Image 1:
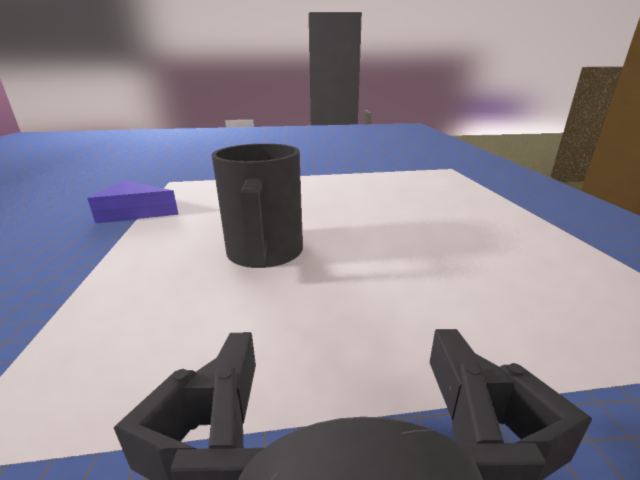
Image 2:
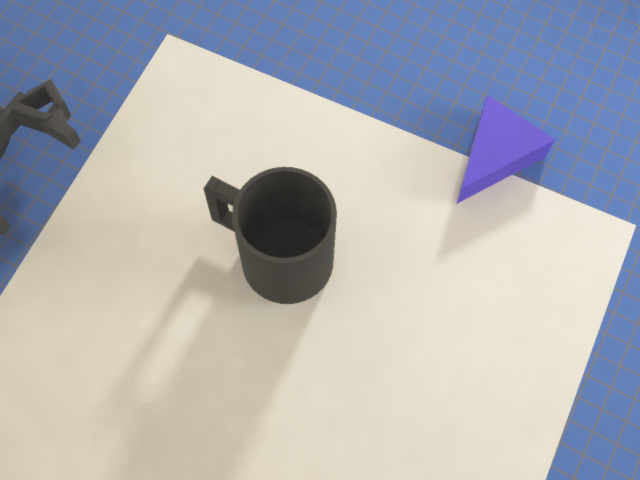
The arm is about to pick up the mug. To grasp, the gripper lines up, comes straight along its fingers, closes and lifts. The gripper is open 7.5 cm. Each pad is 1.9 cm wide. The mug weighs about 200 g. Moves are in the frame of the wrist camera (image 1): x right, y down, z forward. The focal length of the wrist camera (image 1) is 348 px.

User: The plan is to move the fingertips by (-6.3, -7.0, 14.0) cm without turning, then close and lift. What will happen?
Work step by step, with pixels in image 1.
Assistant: Open fingertips: (210, 211) and (301, 209)
Their height above the table: 4.8 cm
Way in: clear.
The fingers overlap it by 4.0 cm from their tips.
Width at the pads: 1.2 cm
Once gripped, the pads press on it head-on.
Weight: about 200 g
Center of mass: (260, 212)
The pads can hold that.
Answer: It's held firmly, and lifts cleanly.
